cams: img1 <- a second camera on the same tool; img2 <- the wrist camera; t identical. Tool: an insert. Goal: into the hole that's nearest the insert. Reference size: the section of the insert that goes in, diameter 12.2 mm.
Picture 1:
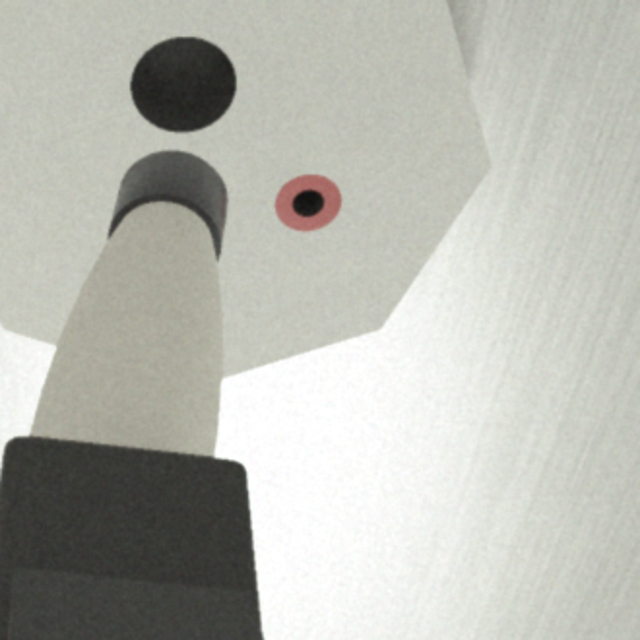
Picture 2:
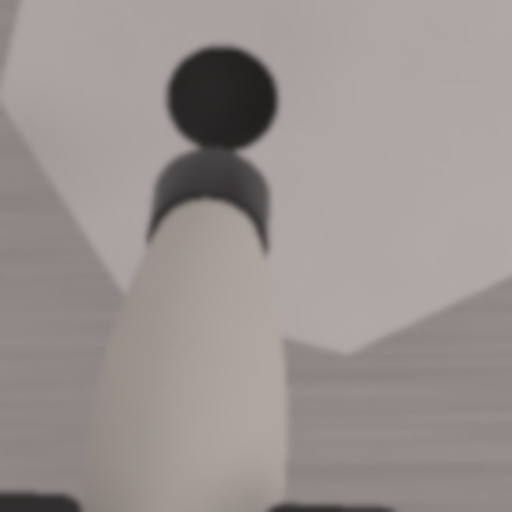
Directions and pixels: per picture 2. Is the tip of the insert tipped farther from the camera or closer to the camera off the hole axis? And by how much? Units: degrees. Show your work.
If it were straight, the insert would be seen about 22° from end-on
It's seen about 31° from end-on
Its back end leans 31 - 22 = 9° farther from the camera, so its tip points closer to the camera
Answer: Closer, 9 deg
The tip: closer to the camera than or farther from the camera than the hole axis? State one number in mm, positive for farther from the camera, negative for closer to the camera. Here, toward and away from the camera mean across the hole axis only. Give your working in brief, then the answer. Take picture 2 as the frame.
Picture 2: tip at x=212, y=196, hole at x=222, y=99
Picture 1: tip at x=173, y=196, hole at x=183, y=85
Let g be the gap along the axis, d the offset away from picture 2's camera, and s the offset to the right in picture 2
s ≈ 0.2 mm
In picture 2 it looks 10.1 mm out along the axis: 0.33 g + 0.94 d = 10.1
In picture 1 it looks 11.7 mm out along the axis: 0.49 g - 0.29 d + 0.82 s = 11.7
Solving: g = 24.8 mm, d = 2.1 mm
Answer: 2.1
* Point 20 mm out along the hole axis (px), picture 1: x=190, y=176
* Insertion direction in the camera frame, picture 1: [0.00, -0.72, 0.70]
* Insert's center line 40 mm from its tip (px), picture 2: x=189, y=427
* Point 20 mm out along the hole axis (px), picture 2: x=214, y=162
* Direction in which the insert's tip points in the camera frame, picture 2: [-0.01, -0.59, 0.81]
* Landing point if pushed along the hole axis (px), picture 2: x=222, y=116
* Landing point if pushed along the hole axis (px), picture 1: x=167, y=83
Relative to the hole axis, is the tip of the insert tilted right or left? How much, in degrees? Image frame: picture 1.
Right, 8 deg
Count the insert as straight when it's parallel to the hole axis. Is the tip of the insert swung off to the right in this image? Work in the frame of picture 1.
Yes.
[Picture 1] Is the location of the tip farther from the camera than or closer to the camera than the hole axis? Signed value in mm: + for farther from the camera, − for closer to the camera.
-0.5
